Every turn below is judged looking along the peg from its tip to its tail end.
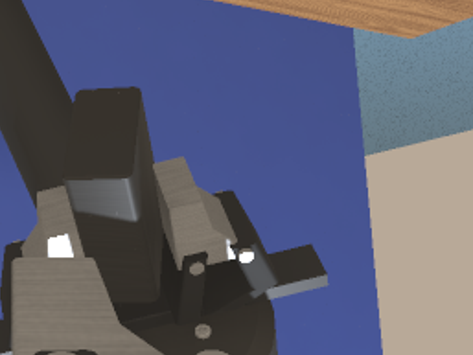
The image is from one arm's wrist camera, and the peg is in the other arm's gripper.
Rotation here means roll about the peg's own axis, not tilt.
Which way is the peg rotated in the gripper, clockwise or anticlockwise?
clockwise
